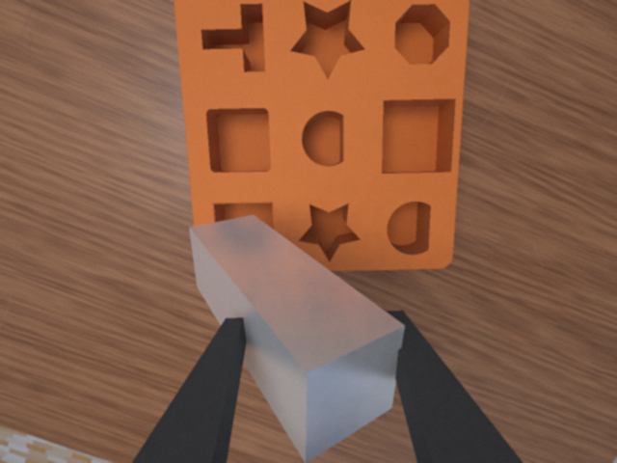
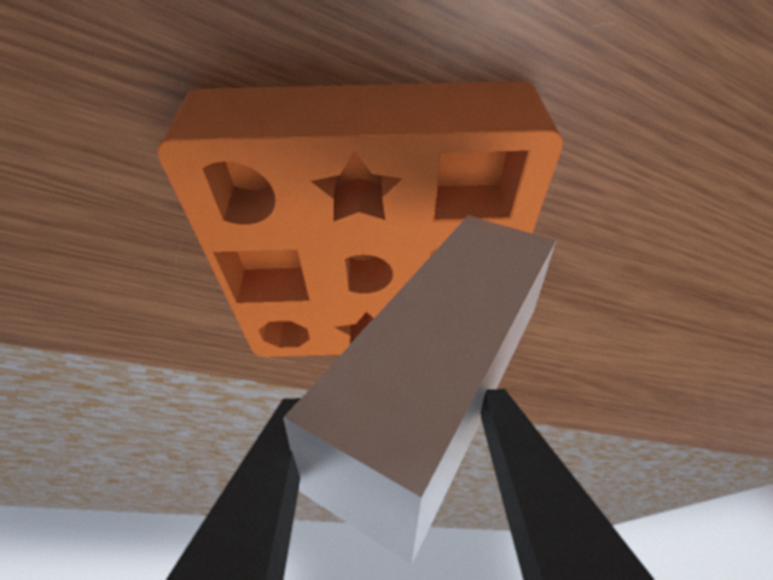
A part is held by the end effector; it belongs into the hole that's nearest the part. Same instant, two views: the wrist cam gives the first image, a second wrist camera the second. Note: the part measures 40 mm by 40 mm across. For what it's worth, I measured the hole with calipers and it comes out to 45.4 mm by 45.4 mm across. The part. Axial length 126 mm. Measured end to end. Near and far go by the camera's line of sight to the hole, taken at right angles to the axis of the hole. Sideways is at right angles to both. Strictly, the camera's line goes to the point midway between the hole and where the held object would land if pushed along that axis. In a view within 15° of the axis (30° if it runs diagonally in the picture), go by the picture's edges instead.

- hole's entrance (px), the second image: (478, 188)
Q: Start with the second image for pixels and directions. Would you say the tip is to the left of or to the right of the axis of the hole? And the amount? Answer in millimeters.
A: right, 1.3 mm
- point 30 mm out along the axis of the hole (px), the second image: (488, 225)
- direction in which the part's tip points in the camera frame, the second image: [0.51, -0.53, 0.68]
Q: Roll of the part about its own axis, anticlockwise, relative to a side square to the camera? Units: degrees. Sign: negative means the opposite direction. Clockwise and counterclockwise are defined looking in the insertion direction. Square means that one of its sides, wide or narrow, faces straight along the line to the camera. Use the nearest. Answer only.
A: 17
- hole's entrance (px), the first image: (244, 232)
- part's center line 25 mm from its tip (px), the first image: (241, 267)
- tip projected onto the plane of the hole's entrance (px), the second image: (480, 188)
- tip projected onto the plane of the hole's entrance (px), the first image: (242, 232)
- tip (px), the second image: (501, 264)
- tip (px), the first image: (225, 250)
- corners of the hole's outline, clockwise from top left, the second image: (441, 153), (529, 151), (510, 218), (434, 220)
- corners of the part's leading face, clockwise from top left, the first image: (189, 227), (253, 214), (256, 270), (197, 286)
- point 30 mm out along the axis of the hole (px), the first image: (236, 240)
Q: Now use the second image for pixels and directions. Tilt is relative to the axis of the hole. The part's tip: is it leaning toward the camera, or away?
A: away
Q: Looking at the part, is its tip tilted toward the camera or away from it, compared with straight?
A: away
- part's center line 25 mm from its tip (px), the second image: (482, 292)
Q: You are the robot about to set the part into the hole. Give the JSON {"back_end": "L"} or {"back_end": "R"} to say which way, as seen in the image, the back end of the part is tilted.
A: {"back_end": "L"}
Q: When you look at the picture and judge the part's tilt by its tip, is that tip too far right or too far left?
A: The tip is too far right.
